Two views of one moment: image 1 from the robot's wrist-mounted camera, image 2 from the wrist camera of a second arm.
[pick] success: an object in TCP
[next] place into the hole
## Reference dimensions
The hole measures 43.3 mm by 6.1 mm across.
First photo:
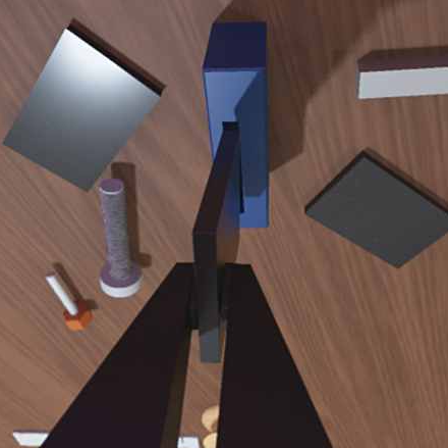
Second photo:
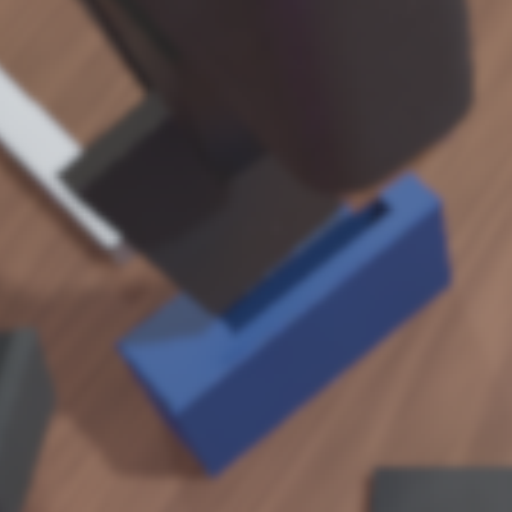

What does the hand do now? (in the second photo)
Tilt the object's tail end 10 degrees right and 6 degrees farther from the camera, pivoting on its leading end. Turn it 2 degrees counterclockwise, as seen from its tail end. Shift the object 2 mm right and 1 mm farther from the camera. Then slide it straight in.

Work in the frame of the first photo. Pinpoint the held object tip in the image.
(232, 186)

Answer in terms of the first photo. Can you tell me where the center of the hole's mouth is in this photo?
(234, 171)

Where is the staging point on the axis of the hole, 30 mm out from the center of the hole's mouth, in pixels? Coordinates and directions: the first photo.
(229, 222)

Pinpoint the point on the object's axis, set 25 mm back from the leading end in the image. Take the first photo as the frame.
(224, 220)

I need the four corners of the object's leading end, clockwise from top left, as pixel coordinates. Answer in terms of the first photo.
(223, 129), (239, 130), (239, 236), (225, 235)

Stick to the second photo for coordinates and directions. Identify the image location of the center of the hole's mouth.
(306, 262)

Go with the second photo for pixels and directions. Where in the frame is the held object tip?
(288, 239)

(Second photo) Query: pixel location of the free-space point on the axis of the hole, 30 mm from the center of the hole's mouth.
(283, 190)

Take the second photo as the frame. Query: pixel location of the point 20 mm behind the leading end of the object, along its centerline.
(257, 204)

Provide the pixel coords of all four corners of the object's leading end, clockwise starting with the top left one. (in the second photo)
(198, 299), (359, 160), (376, 179), (215, 319)

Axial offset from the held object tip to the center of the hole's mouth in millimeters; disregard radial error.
13 mm

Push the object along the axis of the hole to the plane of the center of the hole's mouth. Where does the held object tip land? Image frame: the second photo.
(297, 268)

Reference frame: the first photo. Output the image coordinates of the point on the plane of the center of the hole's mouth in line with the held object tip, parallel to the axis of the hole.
(234, 166)

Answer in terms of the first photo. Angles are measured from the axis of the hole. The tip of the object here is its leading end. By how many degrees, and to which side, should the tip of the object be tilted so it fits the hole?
3° to the left
